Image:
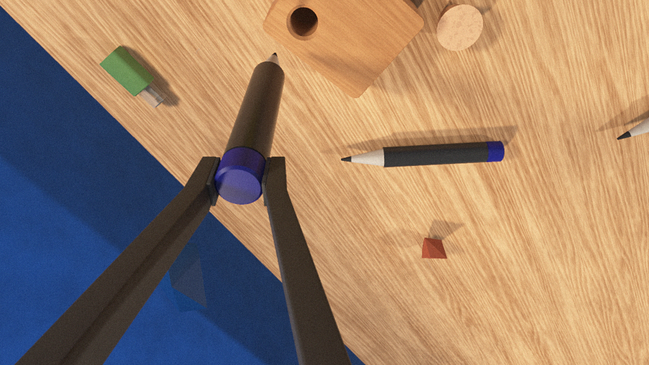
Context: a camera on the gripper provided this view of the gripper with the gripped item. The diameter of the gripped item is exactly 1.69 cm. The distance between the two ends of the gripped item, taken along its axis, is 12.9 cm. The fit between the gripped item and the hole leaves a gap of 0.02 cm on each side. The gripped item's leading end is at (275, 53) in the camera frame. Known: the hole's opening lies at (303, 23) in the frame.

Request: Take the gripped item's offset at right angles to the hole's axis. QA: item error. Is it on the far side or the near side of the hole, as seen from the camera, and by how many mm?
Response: Far side, 16.9 mm
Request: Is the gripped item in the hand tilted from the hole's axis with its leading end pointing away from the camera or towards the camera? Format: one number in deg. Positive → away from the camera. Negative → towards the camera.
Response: 0.3
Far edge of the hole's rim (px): (300, 36)
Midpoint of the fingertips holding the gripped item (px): (245, 167)
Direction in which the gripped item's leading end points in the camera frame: [0.00, -0.60, 0.80]
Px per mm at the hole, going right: 1.7
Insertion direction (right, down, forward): [0.01, -0.60, 0.80]
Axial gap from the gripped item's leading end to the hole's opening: 17.1 mm
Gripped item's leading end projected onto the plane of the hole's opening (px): (278, 44)
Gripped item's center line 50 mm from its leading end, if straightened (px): (264, 89)
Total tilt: 0.6 deg
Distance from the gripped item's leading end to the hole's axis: 20.9 mm
